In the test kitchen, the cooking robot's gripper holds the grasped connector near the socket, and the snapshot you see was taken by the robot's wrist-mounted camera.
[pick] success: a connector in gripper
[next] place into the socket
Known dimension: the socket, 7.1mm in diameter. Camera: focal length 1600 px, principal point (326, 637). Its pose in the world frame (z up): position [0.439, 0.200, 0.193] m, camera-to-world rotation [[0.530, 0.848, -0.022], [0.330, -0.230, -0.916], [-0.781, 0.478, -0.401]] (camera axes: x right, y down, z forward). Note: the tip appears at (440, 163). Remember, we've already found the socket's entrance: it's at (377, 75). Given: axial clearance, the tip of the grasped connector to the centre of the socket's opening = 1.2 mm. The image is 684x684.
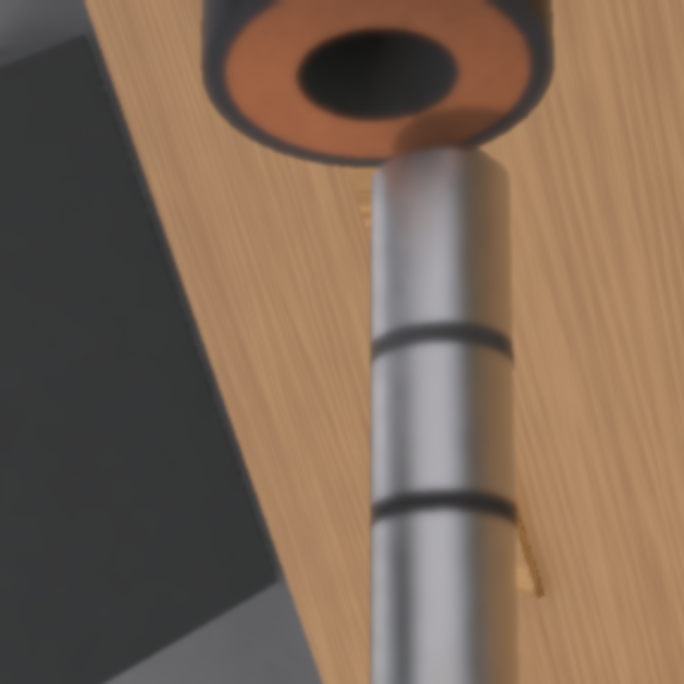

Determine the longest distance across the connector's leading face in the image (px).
96
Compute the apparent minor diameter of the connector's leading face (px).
46
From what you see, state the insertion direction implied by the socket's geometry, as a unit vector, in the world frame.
[-0.83, 0.00, -0.55]
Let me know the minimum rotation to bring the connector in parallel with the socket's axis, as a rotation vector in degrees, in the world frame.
[-2, 0, 2]
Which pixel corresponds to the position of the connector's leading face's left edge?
(392, 165)
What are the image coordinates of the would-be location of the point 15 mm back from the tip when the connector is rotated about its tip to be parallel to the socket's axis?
(448, 471)
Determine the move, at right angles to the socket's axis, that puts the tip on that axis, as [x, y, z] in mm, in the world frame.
[-2.5, 4.0, 3.8]
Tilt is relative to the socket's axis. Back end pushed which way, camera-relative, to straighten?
Toward the camera.
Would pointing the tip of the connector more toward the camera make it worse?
Yes
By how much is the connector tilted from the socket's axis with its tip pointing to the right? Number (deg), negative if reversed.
1
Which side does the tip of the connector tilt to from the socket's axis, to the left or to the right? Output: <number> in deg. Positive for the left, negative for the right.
-1
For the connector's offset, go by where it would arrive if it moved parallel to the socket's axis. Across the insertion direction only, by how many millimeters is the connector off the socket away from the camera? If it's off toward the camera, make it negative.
+5.4 mm
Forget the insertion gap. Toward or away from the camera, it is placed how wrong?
Too far away from the camera
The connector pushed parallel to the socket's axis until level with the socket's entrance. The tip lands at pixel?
(439, 141)
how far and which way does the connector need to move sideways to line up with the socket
2.7 mm left
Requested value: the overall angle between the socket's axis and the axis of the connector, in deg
3
